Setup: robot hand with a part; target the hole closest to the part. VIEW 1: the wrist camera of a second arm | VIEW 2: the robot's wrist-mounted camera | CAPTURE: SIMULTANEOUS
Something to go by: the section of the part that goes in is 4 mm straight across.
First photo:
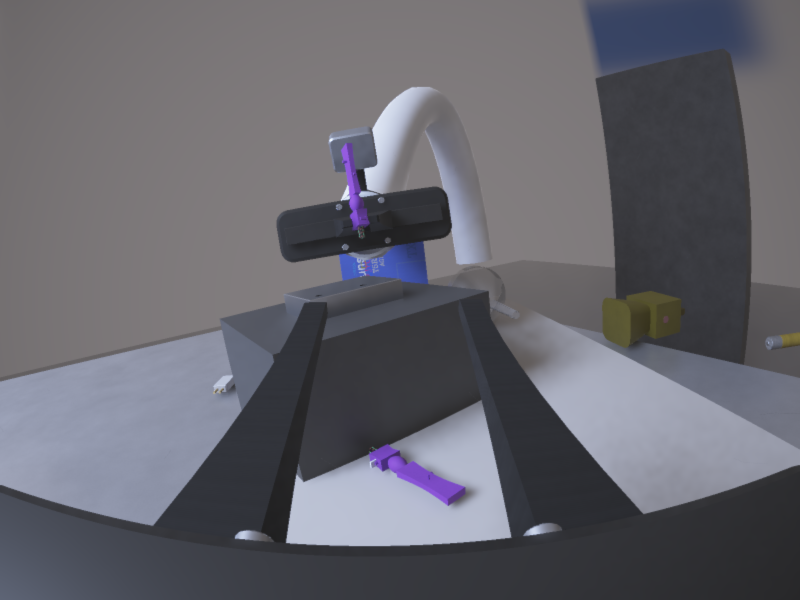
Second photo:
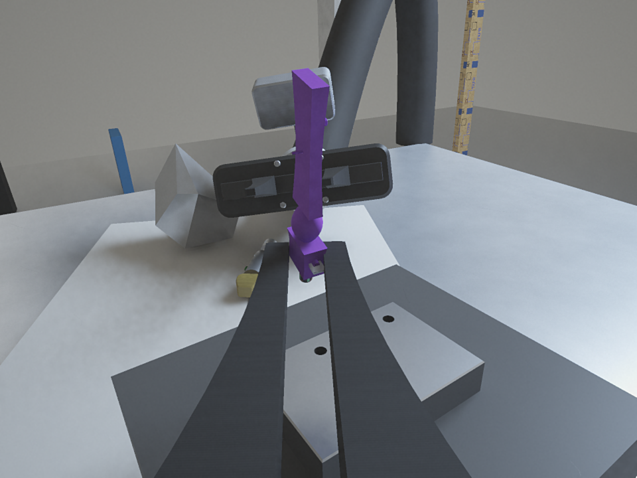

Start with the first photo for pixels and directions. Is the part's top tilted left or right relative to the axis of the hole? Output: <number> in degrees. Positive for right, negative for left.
-3
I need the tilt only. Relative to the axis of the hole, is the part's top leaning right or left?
Left
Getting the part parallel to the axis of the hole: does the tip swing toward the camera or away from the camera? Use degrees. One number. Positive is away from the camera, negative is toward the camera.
+16
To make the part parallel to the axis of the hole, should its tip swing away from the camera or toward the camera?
Away
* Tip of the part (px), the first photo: [362, 237]
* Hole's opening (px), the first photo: [363, 285]
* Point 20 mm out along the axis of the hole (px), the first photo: [358, 252]
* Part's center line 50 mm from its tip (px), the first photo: [349, 161]
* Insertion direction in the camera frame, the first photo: [0.12, 0.97, 0.20]
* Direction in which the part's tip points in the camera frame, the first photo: [0.19, 0.98, -0.07]
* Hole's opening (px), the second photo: [320, 350]
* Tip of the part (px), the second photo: [305, 278]
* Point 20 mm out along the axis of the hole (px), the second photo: [318, 299]
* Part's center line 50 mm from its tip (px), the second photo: [309, 124]
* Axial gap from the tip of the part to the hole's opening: 28 mm
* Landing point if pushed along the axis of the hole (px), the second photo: [309, 352]
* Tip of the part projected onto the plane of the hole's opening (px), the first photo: [369, 284]
